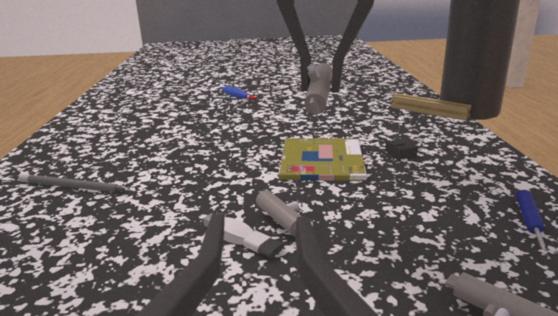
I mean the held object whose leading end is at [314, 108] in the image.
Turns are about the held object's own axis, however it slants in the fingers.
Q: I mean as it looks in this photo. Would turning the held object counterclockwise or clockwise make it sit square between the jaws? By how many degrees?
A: 21 degrees clockwise

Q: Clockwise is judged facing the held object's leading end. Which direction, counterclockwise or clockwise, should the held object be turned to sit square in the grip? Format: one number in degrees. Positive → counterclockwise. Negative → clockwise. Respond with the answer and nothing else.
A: -21

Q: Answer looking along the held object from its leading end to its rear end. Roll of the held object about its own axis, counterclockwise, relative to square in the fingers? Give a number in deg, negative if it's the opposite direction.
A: 21

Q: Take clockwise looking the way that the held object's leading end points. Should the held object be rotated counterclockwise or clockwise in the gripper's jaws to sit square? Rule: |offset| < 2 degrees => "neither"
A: Counterclockwise
